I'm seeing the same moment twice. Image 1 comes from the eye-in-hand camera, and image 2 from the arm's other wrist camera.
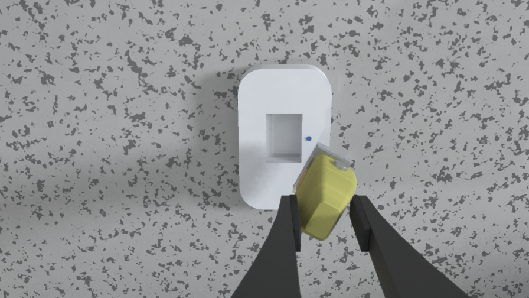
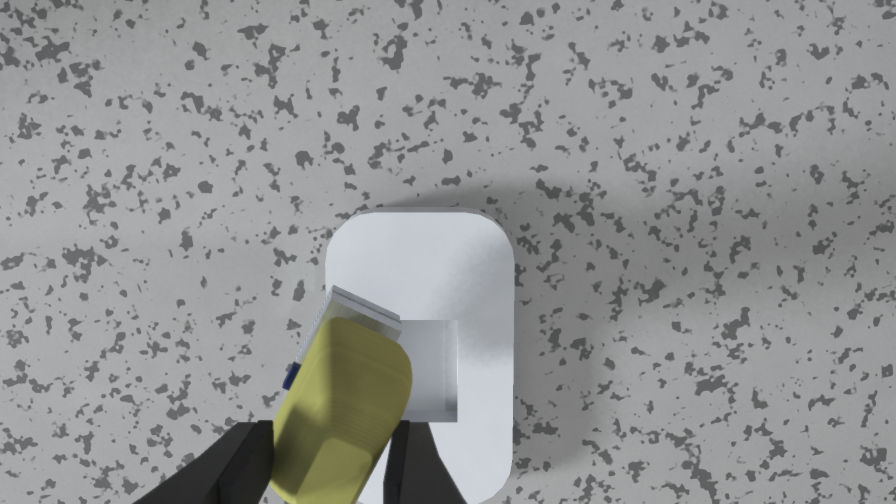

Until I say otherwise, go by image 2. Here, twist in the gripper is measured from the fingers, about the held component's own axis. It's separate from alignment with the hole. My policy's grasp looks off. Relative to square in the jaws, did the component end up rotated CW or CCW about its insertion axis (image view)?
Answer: CW

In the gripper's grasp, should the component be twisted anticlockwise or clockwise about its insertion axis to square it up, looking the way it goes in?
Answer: Anticlockwise

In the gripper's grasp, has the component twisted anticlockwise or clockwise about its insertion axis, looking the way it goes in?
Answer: Clockwise

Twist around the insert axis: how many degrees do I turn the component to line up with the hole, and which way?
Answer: 27°, counterclockwise

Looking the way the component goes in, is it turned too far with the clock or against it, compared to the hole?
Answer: With it

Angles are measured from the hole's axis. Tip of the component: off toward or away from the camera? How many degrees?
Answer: Toward, 3°

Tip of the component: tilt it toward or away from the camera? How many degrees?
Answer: Away, 3°

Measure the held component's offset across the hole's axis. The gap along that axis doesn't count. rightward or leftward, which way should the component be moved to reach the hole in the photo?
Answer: rightward

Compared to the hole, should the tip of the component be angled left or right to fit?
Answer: Right.

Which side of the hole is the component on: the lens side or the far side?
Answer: the lens side
